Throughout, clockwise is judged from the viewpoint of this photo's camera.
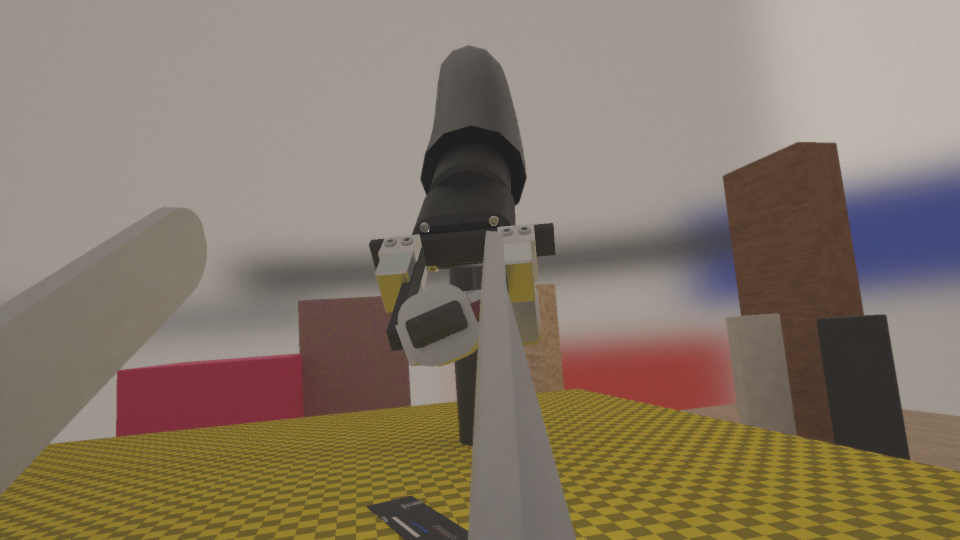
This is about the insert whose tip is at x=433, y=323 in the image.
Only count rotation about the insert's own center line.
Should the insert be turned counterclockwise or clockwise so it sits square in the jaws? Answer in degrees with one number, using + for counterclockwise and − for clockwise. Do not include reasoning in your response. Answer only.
-19
